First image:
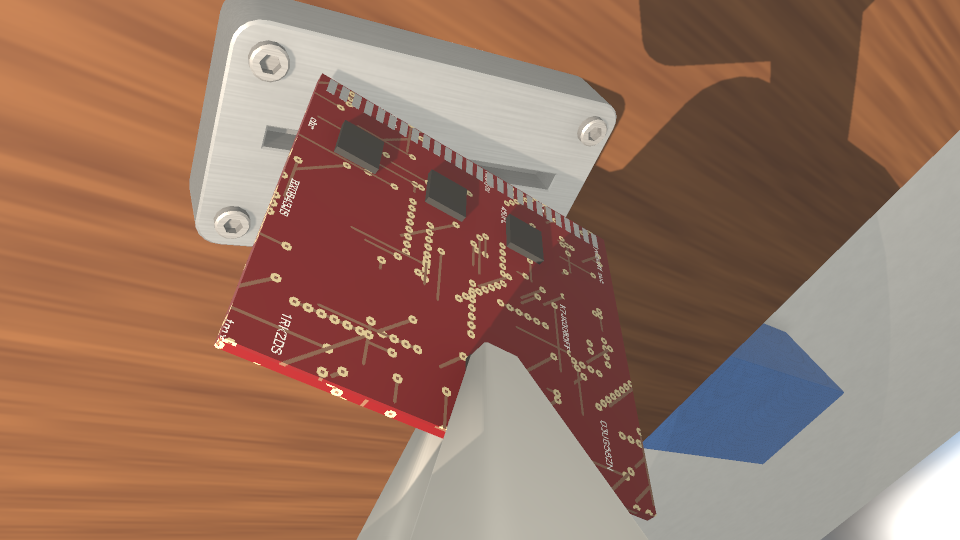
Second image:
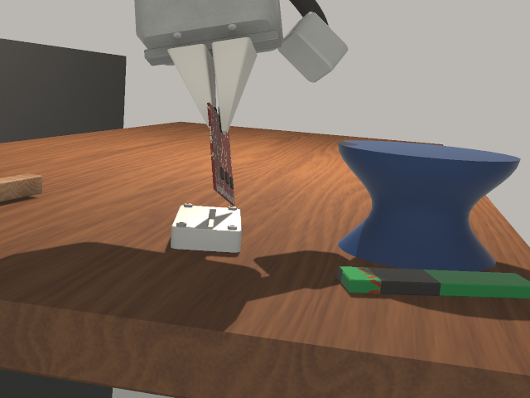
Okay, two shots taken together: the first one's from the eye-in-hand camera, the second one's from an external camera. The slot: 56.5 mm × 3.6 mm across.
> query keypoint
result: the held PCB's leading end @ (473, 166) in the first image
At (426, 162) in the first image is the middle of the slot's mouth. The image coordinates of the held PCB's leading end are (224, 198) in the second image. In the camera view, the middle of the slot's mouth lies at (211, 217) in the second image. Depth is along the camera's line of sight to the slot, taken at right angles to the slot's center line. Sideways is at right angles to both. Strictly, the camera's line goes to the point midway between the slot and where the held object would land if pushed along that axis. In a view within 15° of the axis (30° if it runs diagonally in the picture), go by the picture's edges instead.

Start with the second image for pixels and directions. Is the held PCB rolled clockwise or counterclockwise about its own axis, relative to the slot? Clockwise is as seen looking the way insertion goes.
Clockwise
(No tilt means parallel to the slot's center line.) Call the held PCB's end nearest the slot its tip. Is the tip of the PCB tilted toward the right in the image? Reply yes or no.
yes
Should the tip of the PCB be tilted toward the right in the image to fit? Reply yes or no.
no
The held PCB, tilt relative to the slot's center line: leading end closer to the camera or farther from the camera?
Closer
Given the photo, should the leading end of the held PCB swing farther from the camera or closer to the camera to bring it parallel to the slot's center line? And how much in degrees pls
Farther, 21.1°
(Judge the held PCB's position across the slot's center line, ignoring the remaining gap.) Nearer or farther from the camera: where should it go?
farther
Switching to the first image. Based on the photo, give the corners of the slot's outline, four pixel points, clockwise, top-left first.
(268, 127), (556, 175), (548, 190), (263, 147)
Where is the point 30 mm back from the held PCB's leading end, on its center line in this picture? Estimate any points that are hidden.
(469, 296)
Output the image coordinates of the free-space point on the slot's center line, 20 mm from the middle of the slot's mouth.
(466, 229)
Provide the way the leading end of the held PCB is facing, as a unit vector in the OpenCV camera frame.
[0.01, -0.67, 0.74]
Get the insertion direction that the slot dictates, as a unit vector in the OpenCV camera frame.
[-0.37, -0.64, 0.68]
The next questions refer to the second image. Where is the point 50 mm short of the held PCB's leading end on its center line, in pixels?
(218, 119)
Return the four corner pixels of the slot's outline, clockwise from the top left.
(210, 208), (215, 209), (213, 226), (207, 226)
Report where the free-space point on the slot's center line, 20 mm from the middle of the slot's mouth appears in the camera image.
(213, 184)
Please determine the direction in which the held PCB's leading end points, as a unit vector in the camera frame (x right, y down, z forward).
[0.08, 0.98, -0.19]
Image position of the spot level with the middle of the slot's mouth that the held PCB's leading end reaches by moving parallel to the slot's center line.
(223, 218)
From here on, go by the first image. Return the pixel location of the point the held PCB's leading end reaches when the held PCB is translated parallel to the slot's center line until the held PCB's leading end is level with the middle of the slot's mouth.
(446, 128)
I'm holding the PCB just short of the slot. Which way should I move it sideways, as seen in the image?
Left.
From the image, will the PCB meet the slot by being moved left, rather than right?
Yes
